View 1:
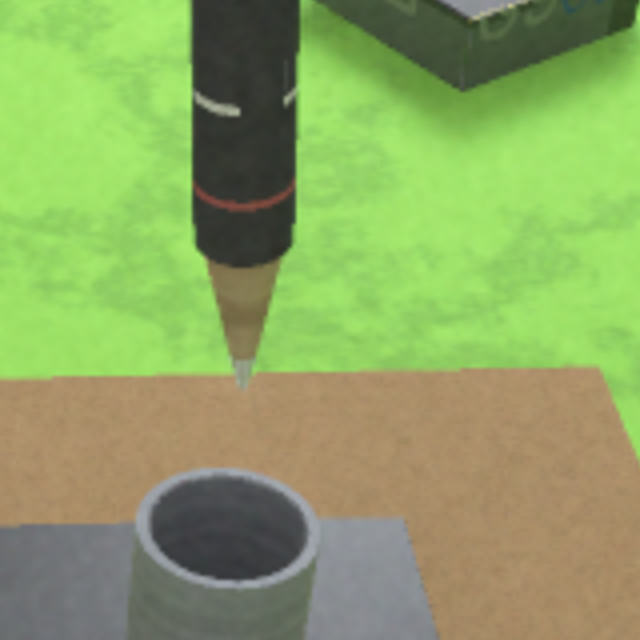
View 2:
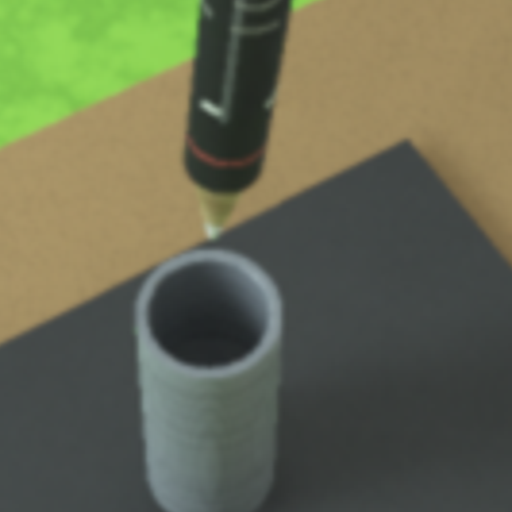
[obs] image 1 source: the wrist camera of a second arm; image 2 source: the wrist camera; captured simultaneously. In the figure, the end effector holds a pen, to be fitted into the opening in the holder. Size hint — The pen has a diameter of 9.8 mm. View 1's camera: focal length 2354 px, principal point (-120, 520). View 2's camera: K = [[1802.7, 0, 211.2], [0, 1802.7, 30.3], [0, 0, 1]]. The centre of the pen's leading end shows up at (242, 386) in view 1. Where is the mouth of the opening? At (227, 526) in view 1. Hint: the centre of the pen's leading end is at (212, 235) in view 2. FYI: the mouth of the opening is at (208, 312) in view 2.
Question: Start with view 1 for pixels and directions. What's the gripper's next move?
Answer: Swing the pen's top 5° right and 3° away from the camera, pivoting on its leading end. Then guide it straight in.
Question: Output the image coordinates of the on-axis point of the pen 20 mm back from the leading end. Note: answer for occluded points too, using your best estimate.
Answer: (243, 228)
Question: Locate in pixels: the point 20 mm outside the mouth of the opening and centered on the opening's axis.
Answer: (245, 380)
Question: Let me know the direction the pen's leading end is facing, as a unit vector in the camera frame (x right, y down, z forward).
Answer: [0.10, 0.73, 0.68]
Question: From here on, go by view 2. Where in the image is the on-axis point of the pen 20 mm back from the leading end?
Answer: (224, 155)
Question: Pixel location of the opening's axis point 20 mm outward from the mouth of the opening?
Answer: (208, 233)
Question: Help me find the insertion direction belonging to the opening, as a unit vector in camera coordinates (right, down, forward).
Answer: [0.00, 0.63, 0.78]
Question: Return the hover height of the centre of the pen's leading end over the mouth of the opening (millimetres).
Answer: 19.6
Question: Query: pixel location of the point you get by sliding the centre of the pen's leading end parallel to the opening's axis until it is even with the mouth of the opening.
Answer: (213, 312)
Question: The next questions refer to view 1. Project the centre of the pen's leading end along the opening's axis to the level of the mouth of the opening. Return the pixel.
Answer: (225, 529)
